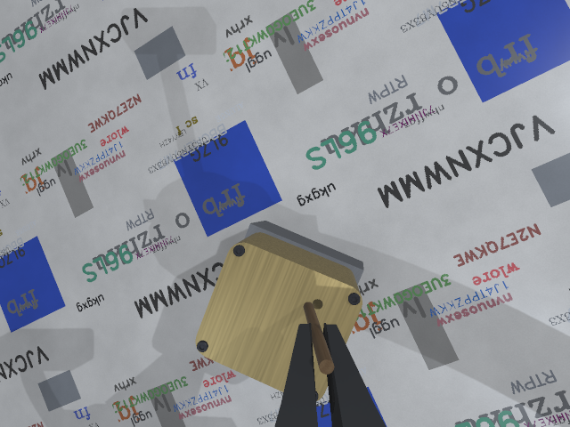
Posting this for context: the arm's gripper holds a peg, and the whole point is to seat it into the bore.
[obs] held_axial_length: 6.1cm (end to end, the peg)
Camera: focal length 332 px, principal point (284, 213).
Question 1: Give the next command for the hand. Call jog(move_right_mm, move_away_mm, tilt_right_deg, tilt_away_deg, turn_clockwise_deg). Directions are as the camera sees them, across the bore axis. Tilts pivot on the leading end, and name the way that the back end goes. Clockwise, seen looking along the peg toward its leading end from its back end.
jog(4.7, -1.5, -9, 1, 0)
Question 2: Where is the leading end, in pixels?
(308, 306)
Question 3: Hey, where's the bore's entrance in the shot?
(317, 304)
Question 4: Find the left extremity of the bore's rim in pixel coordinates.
(312, 303)
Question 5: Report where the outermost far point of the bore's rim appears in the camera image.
(317, 309)
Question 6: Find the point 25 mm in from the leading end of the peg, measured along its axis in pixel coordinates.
(314, 325)
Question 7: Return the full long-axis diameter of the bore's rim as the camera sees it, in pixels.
11 px
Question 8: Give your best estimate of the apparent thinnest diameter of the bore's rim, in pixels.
10 px
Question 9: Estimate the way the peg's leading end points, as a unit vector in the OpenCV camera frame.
[-0.03, -0.06, 1.00]
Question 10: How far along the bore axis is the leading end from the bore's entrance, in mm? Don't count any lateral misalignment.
1.4 mm
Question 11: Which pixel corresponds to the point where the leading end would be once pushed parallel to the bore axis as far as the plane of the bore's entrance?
(308, 305)
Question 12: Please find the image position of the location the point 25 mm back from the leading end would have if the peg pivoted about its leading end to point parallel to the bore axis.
(305, 325)
